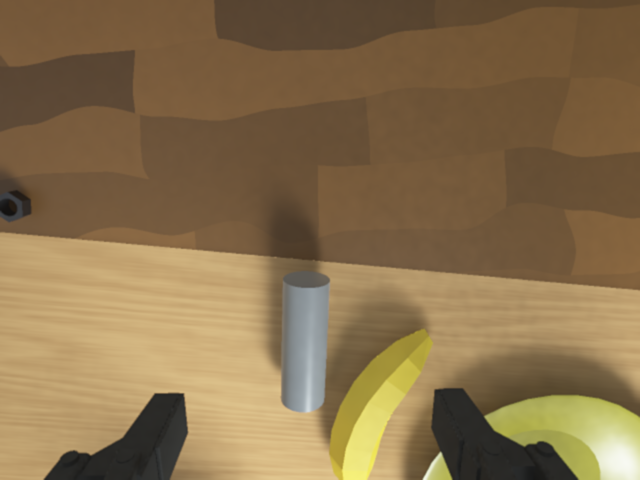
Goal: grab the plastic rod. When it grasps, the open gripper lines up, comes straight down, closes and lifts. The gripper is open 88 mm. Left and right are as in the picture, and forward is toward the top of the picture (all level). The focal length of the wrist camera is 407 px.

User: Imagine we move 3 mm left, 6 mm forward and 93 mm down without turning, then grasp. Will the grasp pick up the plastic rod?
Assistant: No.

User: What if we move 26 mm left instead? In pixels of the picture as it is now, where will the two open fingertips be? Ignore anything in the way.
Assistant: (112, 414) and (360, 409)

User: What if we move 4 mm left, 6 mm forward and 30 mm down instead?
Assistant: (195, 353) and (402, 350)

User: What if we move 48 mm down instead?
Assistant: (216, 343) and (402, 341)

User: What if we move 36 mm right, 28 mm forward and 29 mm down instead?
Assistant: (291, 304) and (504, 302)

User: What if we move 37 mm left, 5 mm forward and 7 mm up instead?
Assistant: (67, 416) and (332, 411)

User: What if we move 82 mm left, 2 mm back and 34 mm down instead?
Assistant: (18, 367) and (223, 364)

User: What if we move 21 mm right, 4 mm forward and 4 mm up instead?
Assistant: (243, 408) and (495, 403)

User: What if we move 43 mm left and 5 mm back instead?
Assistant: (65, 427) and (313, 423)
